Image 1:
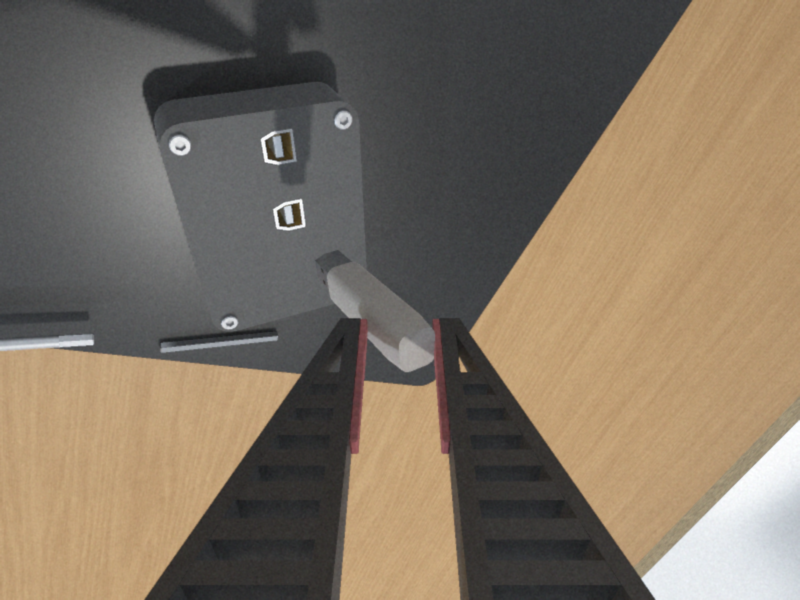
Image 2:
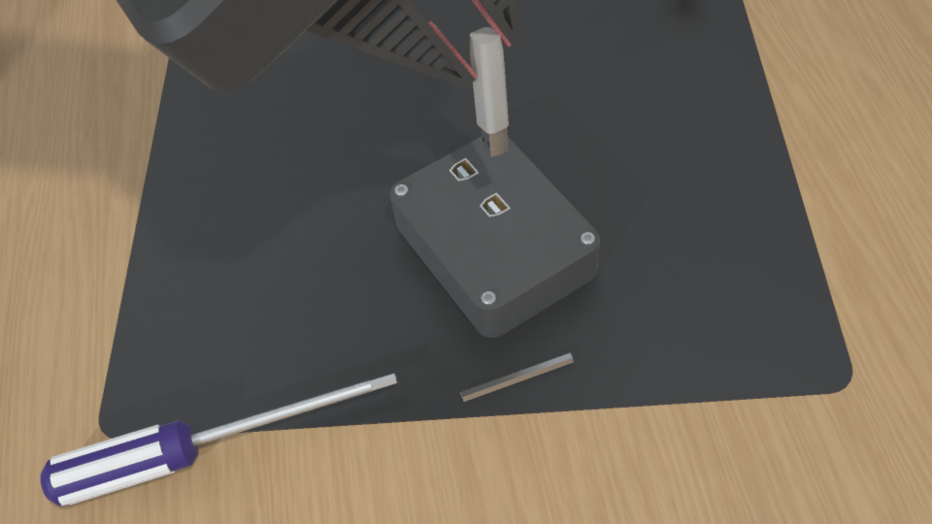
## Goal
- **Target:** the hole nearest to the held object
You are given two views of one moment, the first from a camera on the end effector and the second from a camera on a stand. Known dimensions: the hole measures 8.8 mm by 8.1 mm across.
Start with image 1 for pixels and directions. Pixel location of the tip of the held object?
(327, 265)

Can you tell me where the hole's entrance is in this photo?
(289, 216)

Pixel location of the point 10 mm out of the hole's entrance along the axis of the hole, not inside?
(297, 230)

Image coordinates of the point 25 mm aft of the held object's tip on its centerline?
(365, 300)

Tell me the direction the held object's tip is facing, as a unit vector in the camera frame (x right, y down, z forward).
[-0.48, -0.40, 0.78]

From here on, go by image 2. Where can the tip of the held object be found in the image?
(495, 150)

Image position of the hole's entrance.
(494, 205)

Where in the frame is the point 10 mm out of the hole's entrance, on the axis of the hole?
(492, 190)

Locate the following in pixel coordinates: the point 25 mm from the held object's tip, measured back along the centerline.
(490, 96)

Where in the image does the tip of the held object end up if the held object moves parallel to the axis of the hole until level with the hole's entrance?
(498, 202)

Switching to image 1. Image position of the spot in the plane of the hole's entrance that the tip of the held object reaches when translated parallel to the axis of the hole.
(297, 213)

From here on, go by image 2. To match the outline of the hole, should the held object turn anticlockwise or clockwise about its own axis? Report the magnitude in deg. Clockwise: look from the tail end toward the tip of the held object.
anticlockwise, 0.3°

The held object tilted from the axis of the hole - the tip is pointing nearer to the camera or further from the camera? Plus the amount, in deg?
nearer, 11.2°

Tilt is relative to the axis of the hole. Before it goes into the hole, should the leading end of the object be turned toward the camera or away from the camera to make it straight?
away

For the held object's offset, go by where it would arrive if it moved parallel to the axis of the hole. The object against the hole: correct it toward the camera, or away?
toward the camera

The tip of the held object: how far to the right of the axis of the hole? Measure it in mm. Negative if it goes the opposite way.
2.1

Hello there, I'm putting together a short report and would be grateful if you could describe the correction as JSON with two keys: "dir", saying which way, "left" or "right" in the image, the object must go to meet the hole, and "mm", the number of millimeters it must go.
{"dir": "left", "mm": 2.1}
